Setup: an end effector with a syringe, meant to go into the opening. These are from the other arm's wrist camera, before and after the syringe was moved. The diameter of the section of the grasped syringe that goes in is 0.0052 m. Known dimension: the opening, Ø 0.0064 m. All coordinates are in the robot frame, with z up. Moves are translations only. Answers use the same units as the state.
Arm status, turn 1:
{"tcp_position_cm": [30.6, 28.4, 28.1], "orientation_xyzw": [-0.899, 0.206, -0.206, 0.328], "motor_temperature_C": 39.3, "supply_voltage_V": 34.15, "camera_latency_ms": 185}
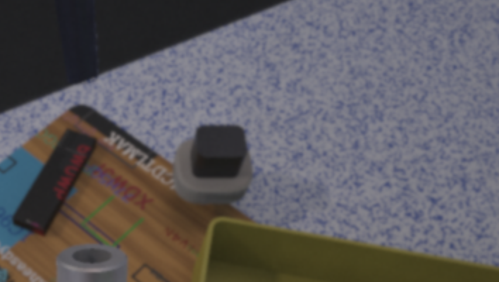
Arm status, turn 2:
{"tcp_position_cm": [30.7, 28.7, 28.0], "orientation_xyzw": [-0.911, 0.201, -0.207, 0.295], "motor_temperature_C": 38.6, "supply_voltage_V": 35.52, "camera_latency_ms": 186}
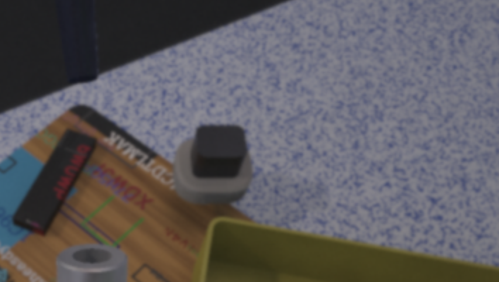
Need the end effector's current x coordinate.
30.7 cm
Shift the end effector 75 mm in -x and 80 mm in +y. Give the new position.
[23.2, 36.7, 28.0]
